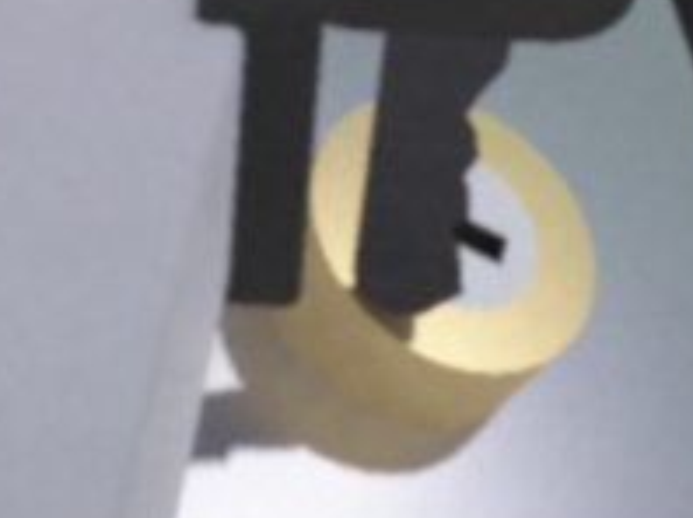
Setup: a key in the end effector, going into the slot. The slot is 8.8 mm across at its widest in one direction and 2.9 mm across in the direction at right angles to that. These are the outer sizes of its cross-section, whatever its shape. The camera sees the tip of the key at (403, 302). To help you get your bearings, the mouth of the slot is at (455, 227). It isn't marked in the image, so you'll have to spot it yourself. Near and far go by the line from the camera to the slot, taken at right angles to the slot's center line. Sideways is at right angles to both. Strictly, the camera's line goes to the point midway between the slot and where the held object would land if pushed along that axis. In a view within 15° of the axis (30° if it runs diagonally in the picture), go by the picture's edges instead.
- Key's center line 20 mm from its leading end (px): (433, 127)
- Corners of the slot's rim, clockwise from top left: (410, 187), (508, 239), (500, 267), (401, 214)
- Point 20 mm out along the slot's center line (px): (575, 92)
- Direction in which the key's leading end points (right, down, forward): [-0.03, 0.76, 0.65]
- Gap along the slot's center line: 1 mm
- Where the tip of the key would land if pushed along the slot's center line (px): (400, 306)
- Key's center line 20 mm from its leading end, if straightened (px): (524, 168)
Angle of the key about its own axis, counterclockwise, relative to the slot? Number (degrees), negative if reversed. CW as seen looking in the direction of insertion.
+15
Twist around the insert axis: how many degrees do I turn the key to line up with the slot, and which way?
15°, clockwise
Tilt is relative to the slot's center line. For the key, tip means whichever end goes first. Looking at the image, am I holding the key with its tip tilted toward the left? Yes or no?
No
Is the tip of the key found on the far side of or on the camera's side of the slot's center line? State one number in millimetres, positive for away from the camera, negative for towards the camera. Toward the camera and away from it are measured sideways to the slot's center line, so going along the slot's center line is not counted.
-10
